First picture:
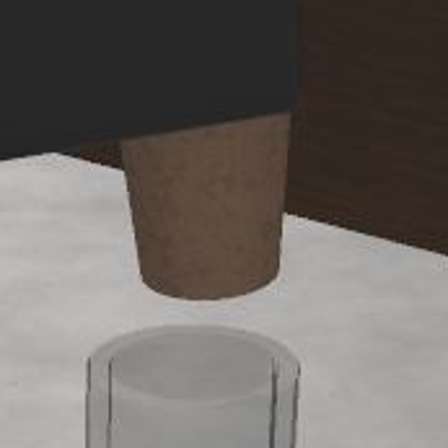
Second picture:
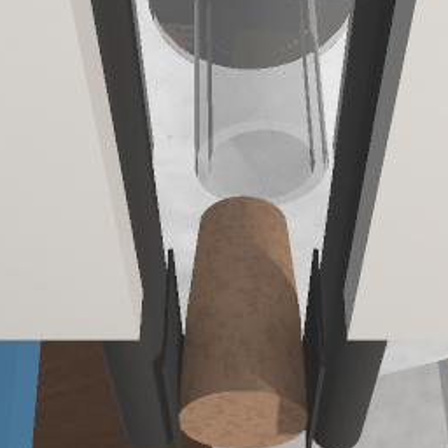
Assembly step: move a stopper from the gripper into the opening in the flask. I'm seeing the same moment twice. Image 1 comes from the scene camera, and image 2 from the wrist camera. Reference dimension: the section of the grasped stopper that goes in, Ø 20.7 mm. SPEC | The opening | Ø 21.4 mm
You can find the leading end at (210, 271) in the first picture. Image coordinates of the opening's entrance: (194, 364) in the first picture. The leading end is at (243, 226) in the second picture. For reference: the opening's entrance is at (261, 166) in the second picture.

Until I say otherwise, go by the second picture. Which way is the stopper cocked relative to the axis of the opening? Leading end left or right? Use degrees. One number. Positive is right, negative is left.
1.5
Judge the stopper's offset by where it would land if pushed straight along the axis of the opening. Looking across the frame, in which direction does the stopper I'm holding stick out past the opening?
To the left.
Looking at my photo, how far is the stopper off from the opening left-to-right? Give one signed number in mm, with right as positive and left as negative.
-4.1 mm
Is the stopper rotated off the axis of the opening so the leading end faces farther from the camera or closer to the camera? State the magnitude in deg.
5.3° farther
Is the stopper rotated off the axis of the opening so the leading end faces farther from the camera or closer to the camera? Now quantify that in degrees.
5.3° farther
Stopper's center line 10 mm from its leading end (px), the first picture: (207, 196)
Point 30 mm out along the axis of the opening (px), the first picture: (202, 140)
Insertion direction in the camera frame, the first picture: [-0.08, 0.96, 0.28]
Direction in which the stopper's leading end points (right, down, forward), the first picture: [-0.02, 0.94, 0.35]
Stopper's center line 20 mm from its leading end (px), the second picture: (243, 311)
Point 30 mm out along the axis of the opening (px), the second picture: (267, 296)
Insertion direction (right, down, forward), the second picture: [-0.03, -0.91, 0.42]
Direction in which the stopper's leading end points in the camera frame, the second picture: [0.00, -0.87, 0.50]
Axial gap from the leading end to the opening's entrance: 14.4 mm
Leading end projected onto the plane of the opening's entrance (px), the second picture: (241, 166)
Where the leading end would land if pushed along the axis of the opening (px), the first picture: (206, 377)
